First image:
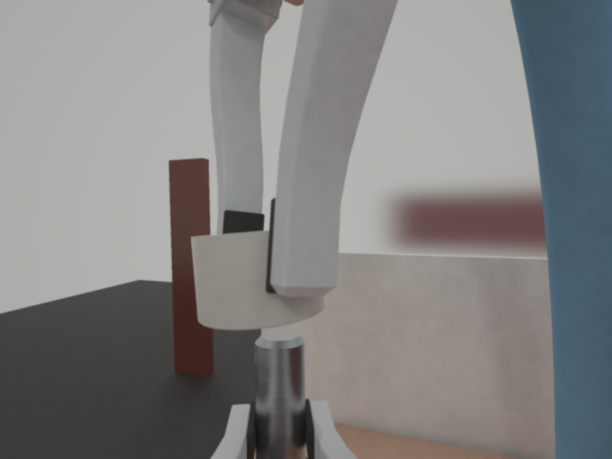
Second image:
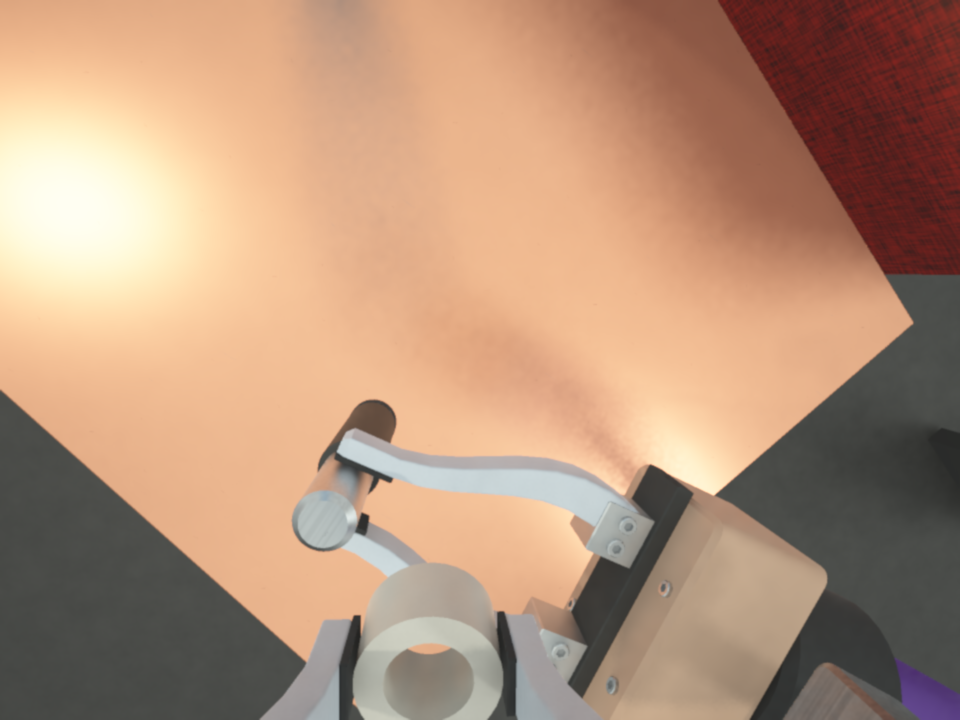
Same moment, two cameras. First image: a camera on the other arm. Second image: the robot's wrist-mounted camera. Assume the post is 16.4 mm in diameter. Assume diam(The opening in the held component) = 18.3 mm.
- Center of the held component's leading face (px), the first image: [263, 311]
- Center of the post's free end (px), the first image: [280, 335]
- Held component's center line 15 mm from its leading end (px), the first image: [258, 248]
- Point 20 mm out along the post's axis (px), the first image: [279, 274]
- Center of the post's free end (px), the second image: [322, 524]
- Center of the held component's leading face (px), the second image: [430, 619]
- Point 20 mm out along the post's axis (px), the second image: [304, 562]
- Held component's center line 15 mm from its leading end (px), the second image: [429, 667]
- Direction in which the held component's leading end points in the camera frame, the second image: [-0.08, -0.20, 0.98]
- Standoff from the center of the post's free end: 14.5 mm
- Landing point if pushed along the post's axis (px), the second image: [430, 587]
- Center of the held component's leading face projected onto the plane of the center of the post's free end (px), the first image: [263, 372]
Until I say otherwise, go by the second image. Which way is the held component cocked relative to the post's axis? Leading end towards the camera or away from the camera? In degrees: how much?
Towards, 4.7 degrees
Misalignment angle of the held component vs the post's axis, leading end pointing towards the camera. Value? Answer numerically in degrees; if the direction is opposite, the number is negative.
4.7
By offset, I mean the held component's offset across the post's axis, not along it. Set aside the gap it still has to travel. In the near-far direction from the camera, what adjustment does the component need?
Move it nearer the camera.
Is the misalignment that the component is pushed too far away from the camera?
Yes
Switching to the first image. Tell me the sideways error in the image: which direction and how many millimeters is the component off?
Left, 4.6 mm
